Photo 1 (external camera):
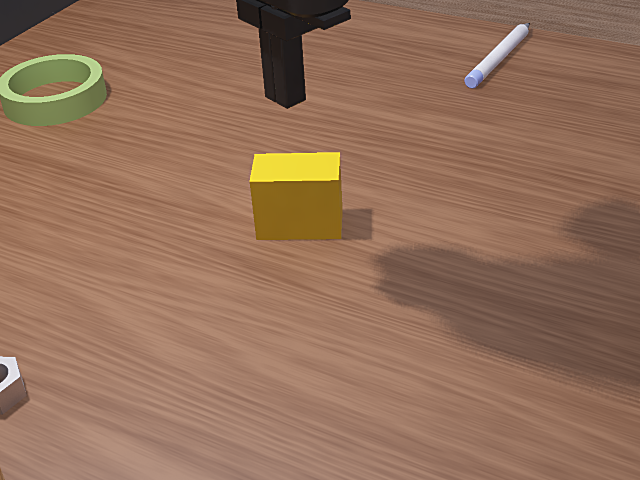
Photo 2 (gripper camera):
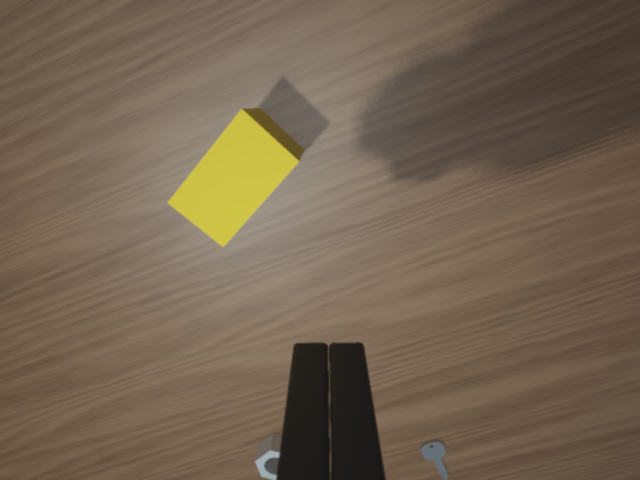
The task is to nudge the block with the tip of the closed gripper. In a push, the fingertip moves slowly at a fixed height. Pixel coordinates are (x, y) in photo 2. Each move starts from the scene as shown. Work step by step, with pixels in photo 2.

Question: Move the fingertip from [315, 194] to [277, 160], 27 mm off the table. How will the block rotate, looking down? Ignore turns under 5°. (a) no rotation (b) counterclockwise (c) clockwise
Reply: Center of mass: [242, 173]
Looking along the push, its line passes 20 mm right of the center of mass.
Pushing on the right turns it counterclockwise.
Answer: b

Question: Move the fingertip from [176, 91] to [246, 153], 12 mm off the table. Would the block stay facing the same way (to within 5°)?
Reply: Center of mass: [242, 173]
Looking along the push, its line passes 7 mm left of the center of mass.
Pushing on the left turns it clockwise.
Answer: No.

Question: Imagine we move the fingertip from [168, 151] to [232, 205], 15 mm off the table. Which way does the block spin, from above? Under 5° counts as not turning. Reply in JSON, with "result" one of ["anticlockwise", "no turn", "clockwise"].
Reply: Center of mass: [242, 173]
Looking along the push, its line passes 23 mm right of the center of mass.
Pushing on the right turns it counterclockwise.
Answer: {"result": "anticlockwise"}

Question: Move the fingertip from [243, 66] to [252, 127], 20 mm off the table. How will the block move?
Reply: Center of mass: [242, 173]
Looking along the push, its line passes 8 mm left of the center of mass.
Pushing on the left turns it clockwise.
Answer: It slides, and turns clockwise by about 10° (seen from above).

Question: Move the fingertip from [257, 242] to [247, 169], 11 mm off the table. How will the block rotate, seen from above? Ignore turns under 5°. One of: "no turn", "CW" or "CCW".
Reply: Center of mass: [242, 173]
The line of the push goes through the center of mass.
The fingertip meets that side 43° from head-on, so it slides along it, and the force ends up left of the center of mass.
That turns it clockwise.
Answer: CW
